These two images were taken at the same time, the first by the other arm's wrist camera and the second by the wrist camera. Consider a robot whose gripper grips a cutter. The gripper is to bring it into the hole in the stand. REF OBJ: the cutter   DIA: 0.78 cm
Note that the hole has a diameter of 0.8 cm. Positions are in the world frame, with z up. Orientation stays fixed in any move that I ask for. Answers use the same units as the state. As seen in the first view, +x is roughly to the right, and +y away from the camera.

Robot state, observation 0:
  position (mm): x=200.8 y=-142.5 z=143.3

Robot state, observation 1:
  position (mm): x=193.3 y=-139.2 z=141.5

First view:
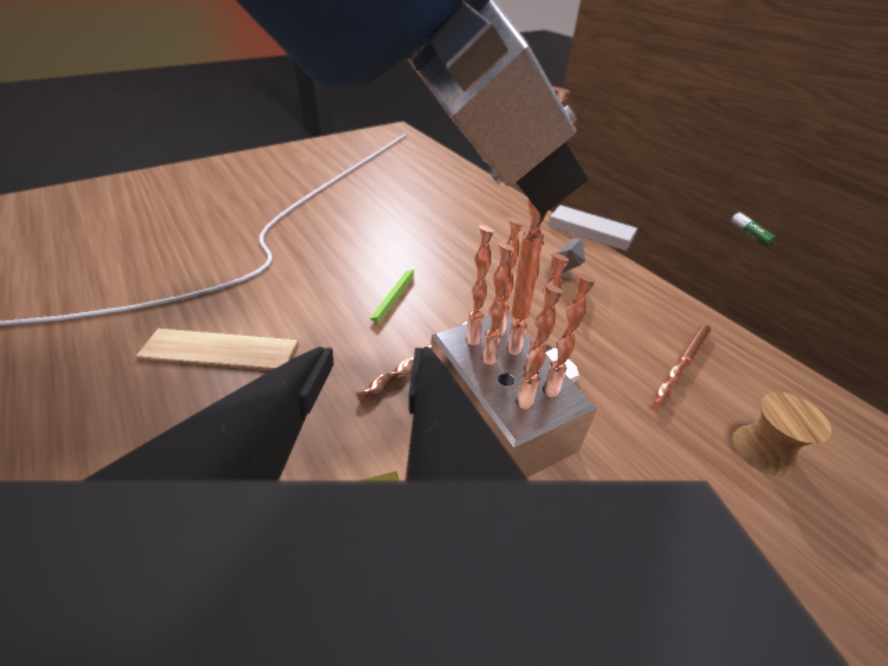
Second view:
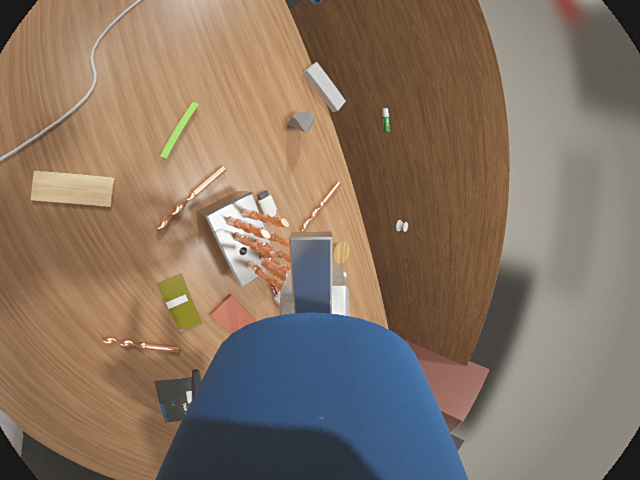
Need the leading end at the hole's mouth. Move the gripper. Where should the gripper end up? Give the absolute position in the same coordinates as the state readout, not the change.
x=192.7 y=-139.6 z=99.8
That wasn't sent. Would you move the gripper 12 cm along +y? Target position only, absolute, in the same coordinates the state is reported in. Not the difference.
x=193.3 y=-19.2 z=141.5
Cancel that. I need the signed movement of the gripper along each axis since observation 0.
x=-7.5 y=3.3 z=-1.8
